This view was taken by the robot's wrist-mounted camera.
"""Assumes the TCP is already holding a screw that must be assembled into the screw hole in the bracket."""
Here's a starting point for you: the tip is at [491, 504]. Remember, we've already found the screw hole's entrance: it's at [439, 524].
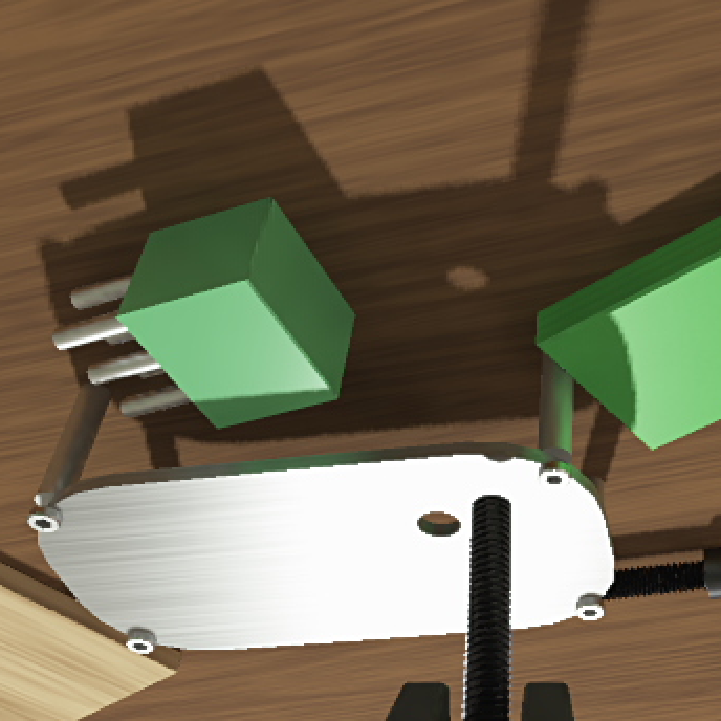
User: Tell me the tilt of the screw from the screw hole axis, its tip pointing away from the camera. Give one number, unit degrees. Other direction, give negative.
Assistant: -1
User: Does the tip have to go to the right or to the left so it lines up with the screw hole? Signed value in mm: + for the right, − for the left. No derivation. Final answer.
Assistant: -7.4
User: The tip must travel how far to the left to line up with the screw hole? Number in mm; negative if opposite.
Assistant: 7.4
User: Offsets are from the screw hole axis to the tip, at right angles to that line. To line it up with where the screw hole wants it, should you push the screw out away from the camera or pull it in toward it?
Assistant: Push out
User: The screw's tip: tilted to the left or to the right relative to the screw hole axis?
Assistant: Left
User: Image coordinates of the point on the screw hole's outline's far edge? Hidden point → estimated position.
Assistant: [438, 537]
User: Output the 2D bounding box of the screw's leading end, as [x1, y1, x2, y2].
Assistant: [471, 492, 512, 516]
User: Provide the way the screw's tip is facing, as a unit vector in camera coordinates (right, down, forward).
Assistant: [-0.04, -0.70, 0.71]
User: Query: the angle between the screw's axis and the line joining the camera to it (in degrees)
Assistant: 55°
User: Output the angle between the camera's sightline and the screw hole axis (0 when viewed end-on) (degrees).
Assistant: 55°
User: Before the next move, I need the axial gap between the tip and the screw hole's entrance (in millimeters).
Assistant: 4.7 mm
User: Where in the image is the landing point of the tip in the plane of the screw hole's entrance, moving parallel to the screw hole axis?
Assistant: [494, 478]
